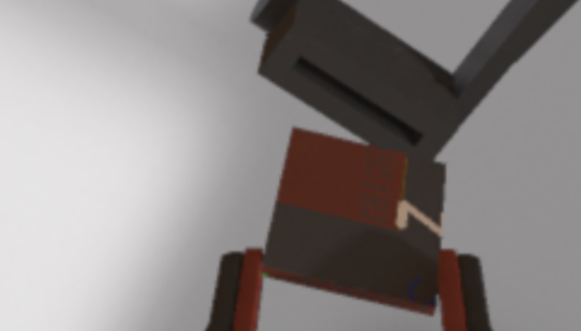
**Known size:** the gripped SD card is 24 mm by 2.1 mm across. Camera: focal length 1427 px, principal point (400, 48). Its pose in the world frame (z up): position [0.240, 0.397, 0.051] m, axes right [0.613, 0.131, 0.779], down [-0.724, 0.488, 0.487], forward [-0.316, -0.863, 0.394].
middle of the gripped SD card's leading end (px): (368, 149)
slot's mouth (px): (358, 102)
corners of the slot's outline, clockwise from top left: (300, 55), (424, 135), (414, 147), (290, 68)
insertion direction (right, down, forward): [0.00, -0.40, 0.92]
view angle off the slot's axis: 26°
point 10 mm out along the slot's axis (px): (356, 129)
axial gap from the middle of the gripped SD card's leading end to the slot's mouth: 18 mm
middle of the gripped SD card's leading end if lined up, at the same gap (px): (355, 153)
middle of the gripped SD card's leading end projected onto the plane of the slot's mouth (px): (370, 98)

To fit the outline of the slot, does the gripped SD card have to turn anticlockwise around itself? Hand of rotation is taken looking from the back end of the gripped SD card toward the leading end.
no

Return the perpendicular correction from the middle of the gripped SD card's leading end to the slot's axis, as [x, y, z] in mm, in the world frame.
[-1.7, -0.2, -1.2]

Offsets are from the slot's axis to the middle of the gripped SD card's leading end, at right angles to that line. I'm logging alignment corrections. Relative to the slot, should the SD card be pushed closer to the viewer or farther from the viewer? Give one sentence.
It should be pushed farther from the viewer.

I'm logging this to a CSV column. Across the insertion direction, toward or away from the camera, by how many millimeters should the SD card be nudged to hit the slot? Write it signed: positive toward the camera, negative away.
-1

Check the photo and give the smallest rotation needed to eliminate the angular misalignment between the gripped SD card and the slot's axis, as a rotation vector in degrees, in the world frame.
[-2, -1, -9]

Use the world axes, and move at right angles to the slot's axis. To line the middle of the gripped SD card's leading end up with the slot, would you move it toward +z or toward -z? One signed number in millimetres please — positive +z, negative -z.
-1

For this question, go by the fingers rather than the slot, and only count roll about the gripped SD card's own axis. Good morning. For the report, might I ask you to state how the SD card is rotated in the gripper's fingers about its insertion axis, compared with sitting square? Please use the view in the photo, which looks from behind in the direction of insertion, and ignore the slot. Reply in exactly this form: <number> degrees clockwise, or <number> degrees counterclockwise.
12 degrees clockwise

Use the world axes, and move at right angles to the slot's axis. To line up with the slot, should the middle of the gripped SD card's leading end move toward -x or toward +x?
-x

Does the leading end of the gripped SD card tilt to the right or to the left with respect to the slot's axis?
right

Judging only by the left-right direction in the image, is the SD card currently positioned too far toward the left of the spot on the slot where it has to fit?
No

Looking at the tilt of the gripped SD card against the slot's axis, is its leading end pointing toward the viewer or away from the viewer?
toward

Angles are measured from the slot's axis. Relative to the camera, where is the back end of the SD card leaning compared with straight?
Away from the camera
